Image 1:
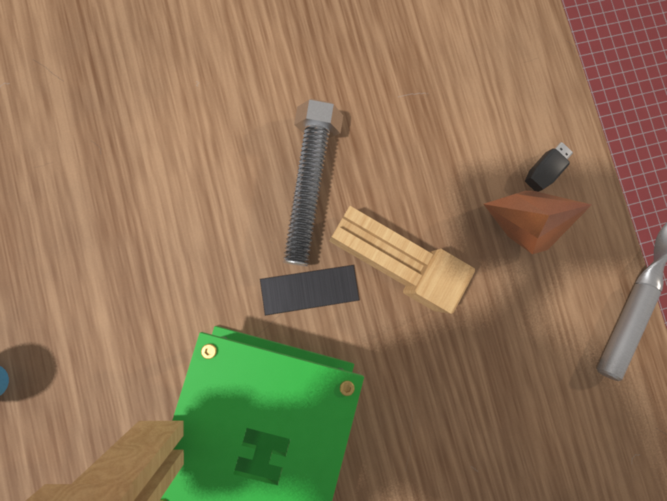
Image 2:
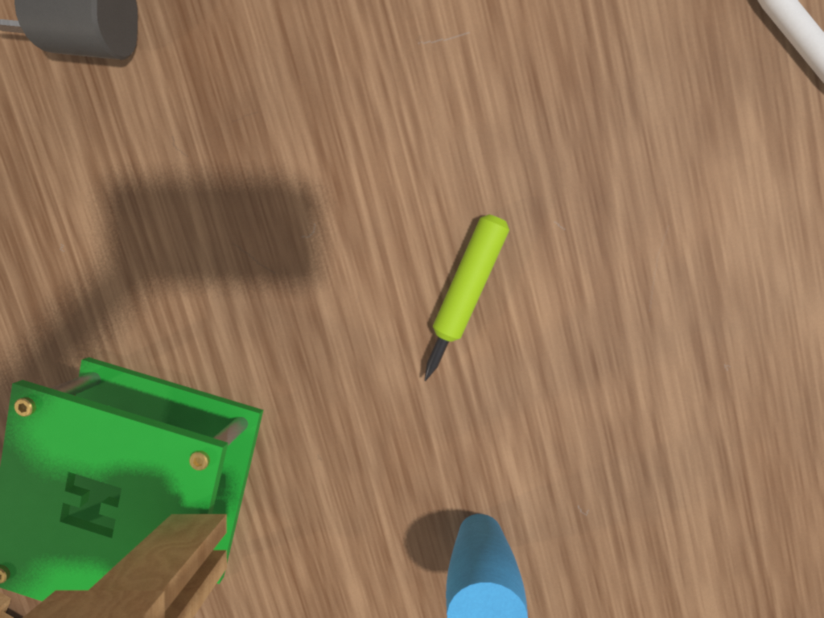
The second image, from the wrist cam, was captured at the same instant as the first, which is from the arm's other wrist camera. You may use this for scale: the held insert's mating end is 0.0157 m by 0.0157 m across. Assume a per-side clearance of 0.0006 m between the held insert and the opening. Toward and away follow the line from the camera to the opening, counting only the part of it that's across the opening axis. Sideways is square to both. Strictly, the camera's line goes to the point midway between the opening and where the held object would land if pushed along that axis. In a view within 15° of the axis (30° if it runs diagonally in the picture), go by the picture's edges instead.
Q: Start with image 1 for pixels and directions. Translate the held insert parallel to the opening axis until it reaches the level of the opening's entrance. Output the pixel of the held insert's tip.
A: (164, 438)
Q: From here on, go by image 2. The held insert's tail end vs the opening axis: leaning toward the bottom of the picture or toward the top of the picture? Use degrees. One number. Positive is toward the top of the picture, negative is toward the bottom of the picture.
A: 2
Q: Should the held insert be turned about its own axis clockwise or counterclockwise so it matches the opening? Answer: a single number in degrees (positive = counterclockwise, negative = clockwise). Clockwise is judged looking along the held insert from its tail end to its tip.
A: -16
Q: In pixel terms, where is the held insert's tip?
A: (199, 541)
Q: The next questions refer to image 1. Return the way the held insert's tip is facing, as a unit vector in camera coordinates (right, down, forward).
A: [0.00, -0.03, 1.00]
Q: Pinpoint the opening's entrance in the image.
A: (262, 456)
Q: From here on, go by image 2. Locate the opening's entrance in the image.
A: (90, 505)
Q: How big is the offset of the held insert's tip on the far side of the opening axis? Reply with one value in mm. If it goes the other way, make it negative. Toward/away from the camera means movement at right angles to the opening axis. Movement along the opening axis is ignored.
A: -20.7
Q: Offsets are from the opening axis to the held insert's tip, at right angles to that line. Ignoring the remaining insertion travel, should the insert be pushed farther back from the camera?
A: Yes.
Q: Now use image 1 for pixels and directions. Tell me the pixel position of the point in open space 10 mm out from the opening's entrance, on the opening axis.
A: (259, 468)
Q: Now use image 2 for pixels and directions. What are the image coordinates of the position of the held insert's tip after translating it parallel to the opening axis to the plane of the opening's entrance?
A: (205, 533)
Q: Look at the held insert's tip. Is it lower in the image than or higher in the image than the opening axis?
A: lower
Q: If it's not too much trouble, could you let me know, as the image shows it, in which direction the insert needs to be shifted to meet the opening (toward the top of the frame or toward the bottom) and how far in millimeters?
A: Toward the top of the frame, 29.4 mm
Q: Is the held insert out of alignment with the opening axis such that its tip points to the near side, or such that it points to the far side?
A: far side
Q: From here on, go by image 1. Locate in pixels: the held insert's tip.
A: (161, 442)
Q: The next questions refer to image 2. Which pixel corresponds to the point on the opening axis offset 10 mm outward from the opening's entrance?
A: (64, 524)
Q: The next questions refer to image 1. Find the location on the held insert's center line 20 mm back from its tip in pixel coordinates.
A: (133, 475)
